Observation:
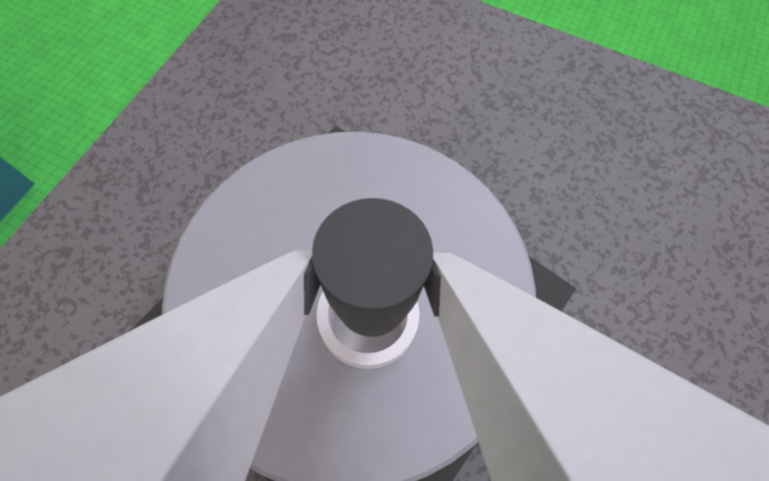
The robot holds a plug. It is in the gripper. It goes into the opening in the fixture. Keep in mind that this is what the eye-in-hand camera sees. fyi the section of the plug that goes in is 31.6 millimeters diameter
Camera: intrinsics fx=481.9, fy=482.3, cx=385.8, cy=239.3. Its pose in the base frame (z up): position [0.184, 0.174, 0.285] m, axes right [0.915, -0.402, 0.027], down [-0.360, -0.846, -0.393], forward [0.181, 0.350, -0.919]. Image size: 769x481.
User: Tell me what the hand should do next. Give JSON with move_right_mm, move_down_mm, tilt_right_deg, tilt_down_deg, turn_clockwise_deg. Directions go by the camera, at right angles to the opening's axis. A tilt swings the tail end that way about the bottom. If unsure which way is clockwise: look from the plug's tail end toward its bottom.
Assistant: {"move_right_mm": -1.6, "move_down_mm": -2.1, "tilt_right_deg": 0, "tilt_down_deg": 3, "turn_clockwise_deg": 0}
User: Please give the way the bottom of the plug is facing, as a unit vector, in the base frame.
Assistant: [-0.03, -0.05, -1.00]
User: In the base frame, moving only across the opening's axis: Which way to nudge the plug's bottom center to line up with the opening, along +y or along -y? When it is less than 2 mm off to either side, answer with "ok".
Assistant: +y
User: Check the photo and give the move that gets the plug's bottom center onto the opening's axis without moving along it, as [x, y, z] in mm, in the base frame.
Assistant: [-0.6, 2.6, 0.0]
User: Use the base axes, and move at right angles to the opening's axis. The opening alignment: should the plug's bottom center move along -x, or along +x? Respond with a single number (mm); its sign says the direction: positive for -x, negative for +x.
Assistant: 0.6
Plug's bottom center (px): [372, 301]
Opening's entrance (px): [368, 312]
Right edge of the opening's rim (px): [408, 313]
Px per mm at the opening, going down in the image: 2.4
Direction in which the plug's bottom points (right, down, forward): [-0.03, 0.44, 0.90]
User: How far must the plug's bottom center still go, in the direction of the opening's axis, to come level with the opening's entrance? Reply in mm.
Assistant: Can't tell exactly from nearly end-on: about 13 to 34 mm. A side view would help.
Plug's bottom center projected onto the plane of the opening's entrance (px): [372, 317]
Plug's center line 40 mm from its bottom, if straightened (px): [372, 262]
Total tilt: 3 degrees
